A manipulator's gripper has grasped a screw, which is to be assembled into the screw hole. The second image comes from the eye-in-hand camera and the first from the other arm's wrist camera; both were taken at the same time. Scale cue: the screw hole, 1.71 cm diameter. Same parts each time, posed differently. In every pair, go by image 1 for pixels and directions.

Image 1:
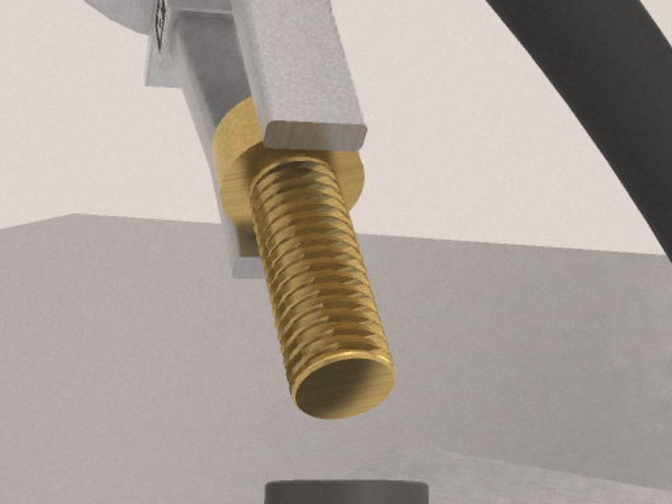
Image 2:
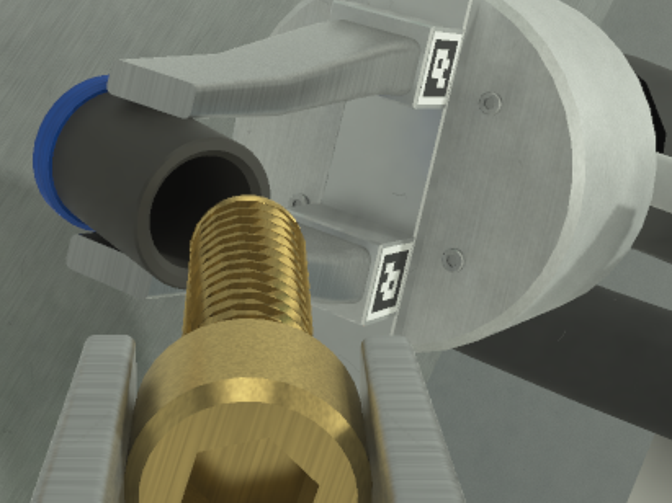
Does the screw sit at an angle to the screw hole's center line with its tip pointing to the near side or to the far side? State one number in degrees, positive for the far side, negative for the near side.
-28
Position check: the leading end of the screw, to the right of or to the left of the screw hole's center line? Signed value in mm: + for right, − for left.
-0.3
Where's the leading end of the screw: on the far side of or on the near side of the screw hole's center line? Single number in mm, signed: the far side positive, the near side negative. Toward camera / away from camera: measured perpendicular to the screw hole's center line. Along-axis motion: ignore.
0.4
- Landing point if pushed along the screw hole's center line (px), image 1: (344, 483)

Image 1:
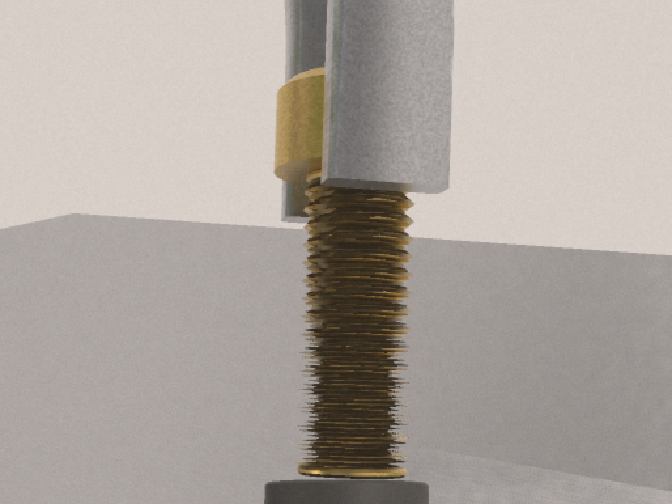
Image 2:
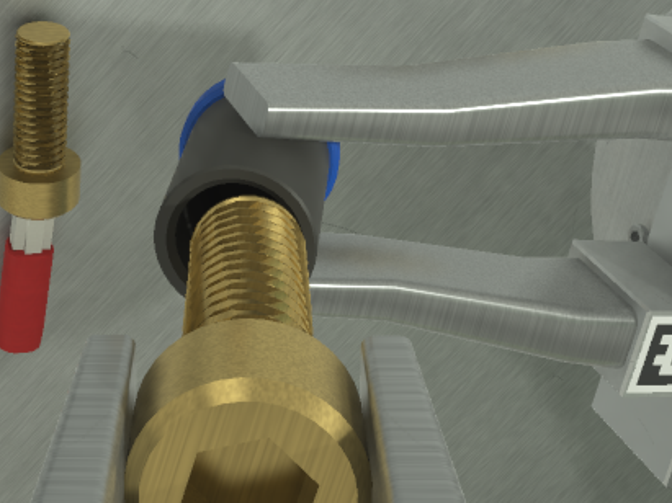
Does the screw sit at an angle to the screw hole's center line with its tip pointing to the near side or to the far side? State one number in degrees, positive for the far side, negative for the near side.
6
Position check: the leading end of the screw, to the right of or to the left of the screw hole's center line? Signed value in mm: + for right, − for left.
0.7
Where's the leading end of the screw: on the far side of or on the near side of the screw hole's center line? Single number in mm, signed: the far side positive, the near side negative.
-1.8
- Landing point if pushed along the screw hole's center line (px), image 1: (351, 482)
